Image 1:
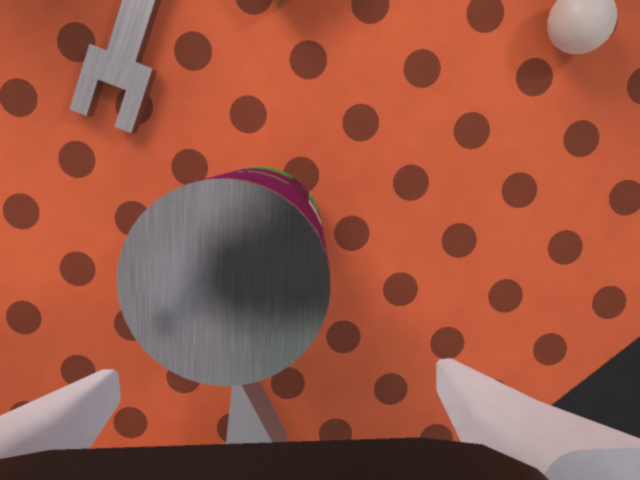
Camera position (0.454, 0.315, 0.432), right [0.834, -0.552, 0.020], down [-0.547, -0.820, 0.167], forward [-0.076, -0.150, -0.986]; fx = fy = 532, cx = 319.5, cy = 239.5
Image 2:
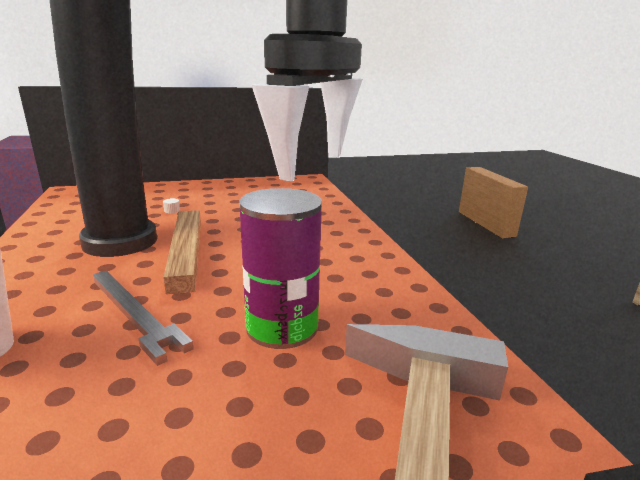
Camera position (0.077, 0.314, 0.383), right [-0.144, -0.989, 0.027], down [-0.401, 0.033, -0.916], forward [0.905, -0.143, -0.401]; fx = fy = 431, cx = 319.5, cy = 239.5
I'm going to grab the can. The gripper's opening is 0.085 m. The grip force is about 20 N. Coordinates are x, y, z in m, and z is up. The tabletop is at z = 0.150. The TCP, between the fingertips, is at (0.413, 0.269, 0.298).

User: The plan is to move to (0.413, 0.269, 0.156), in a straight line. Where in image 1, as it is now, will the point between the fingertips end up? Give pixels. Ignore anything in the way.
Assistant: (293, 266)

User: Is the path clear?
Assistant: No.
